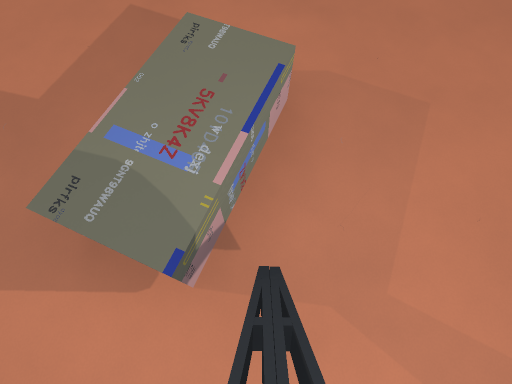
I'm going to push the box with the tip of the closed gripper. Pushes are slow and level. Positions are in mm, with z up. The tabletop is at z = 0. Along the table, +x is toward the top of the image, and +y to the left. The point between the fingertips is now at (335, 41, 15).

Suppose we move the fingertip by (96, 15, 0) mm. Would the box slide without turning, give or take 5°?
No
